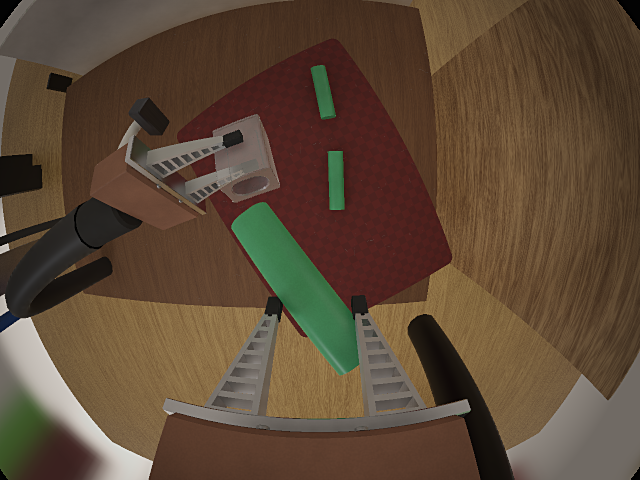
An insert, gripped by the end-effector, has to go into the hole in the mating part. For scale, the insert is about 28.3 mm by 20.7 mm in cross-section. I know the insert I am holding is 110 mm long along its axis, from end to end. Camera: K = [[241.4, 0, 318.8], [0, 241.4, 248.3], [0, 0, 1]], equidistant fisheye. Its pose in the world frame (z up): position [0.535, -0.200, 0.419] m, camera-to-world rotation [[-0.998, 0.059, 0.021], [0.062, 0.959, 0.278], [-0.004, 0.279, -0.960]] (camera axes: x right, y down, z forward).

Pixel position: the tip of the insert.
[249, 217]

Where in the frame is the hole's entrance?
[250, 186]

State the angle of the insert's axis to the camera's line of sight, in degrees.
62

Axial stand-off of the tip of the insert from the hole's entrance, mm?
32.5 mm

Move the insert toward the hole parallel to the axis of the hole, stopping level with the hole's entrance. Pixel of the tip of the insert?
[242, 176]

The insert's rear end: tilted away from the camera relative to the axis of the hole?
no

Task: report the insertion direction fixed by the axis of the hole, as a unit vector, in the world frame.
[0.23, -0.86, -0.46]

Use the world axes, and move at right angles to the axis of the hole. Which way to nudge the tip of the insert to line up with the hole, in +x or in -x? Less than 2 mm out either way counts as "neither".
neither

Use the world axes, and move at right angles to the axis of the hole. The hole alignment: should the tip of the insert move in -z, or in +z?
-z

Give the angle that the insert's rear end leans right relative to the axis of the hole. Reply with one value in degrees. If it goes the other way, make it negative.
20

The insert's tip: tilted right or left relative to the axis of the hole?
left

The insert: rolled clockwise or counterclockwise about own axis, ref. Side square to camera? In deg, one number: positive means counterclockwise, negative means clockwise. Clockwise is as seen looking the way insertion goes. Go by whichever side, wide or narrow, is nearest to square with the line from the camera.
3

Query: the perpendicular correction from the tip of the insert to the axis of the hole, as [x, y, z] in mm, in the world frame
[-1.0, 8.1, -15.4]

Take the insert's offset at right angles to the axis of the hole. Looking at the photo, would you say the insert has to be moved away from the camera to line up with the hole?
Yes

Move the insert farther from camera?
Yes

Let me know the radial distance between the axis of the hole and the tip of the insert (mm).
17.5
